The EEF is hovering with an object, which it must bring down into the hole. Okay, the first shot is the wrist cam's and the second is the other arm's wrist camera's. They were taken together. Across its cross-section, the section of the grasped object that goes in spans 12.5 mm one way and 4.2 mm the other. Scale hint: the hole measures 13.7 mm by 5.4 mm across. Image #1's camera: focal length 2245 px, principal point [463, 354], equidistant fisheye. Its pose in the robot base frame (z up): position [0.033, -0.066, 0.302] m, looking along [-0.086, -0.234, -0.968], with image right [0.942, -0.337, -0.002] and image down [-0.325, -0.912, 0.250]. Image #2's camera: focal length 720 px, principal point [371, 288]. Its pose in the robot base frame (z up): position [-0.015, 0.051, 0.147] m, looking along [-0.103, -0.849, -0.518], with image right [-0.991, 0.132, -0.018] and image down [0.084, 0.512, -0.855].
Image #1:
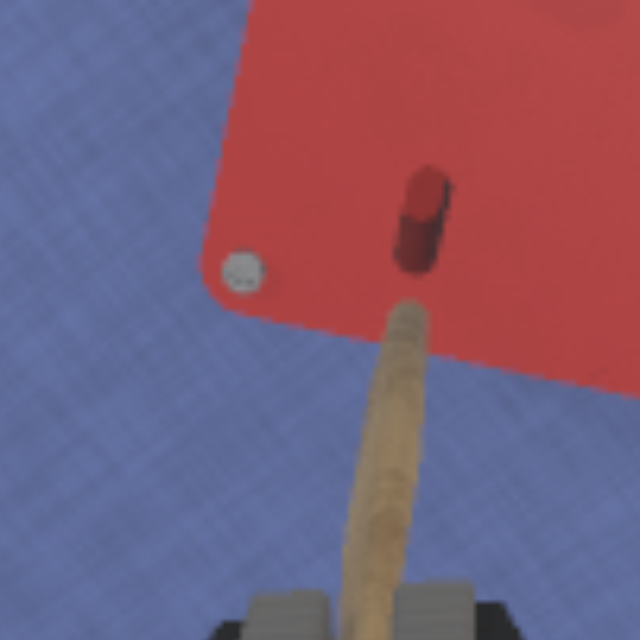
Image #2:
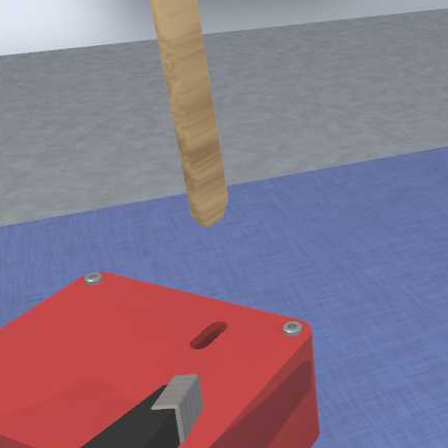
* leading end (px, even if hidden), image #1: [399, 349]
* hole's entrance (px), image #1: [422, 221]
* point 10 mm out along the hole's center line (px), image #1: [420, 237]
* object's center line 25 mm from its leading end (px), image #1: [393, 402]
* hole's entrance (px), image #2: [208, 335]
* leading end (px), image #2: [212, 220]
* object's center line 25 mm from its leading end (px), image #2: [196, 127]
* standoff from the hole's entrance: 30.3 mm
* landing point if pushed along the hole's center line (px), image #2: [227, 319]
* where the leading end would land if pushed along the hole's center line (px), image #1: [407, 287]

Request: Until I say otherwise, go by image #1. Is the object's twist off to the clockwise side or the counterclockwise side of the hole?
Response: clockwise

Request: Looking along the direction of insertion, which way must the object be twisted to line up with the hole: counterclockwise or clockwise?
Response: counterclockwise

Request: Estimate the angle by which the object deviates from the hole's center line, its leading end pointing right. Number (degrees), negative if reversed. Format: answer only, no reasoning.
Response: -0.4

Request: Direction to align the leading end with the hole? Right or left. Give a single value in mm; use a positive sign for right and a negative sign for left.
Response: 1.9

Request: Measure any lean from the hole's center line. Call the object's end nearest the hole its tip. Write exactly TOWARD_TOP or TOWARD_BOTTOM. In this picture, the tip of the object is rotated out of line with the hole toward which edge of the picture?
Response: TOWARD_BOTTOM

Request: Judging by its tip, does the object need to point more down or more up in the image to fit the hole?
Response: up

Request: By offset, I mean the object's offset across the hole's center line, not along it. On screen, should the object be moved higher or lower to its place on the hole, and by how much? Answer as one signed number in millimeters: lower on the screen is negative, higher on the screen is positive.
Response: +8.2 mm

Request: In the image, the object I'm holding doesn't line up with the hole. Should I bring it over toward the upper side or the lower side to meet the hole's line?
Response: upper

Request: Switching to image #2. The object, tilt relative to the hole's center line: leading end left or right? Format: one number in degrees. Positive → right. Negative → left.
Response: 1.4
